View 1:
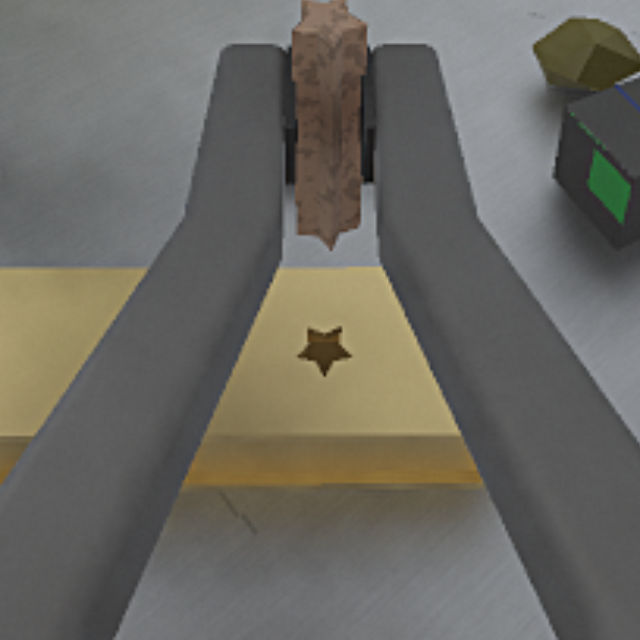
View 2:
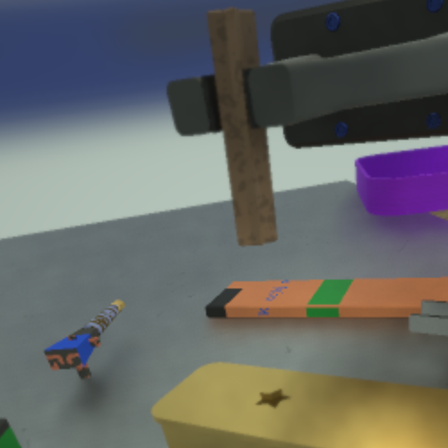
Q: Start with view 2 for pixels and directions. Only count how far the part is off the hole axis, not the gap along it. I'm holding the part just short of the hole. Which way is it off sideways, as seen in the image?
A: Right.
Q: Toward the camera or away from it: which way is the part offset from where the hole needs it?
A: Away
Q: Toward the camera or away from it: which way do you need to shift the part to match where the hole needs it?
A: Toward
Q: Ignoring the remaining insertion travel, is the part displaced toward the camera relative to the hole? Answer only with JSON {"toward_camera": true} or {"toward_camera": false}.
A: {"toward_camera": false}
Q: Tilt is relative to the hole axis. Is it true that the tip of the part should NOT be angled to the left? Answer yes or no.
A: yes
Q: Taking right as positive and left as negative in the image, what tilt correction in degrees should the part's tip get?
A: 3°
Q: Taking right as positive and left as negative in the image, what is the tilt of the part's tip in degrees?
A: -3°
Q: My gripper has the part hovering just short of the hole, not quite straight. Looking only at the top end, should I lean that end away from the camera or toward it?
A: Toward the camera.
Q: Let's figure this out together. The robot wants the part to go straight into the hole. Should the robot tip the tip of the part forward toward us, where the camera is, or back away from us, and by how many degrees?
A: Back away from us, 4 degrees.
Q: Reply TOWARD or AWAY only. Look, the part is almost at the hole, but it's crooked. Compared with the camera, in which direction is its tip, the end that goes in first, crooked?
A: TOWARD
